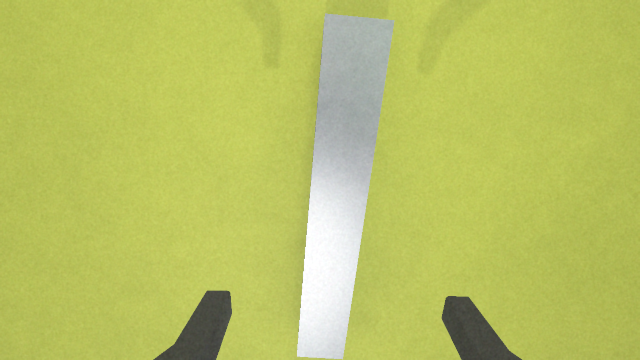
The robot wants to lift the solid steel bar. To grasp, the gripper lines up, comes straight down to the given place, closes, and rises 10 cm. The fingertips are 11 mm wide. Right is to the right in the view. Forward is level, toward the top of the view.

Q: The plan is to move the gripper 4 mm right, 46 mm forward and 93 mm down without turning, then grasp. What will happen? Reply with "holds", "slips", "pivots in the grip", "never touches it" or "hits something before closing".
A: pivots in the grip

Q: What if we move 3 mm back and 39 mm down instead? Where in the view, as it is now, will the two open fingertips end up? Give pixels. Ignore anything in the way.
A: (252, 250) and (412, 254)

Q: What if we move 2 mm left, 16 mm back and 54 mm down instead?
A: (256, 255) and (399, 259)

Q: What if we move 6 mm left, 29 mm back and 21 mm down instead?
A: (236, 321) and (405, 324)

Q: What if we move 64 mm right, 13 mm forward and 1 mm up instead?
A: (412, 274) and (632, 279)

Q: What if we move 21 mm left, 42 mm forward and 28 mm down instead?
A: (185, 168) and (379, 174)

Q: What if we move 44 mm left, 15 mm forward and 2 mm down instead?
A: (102, 265) and (322, 271)
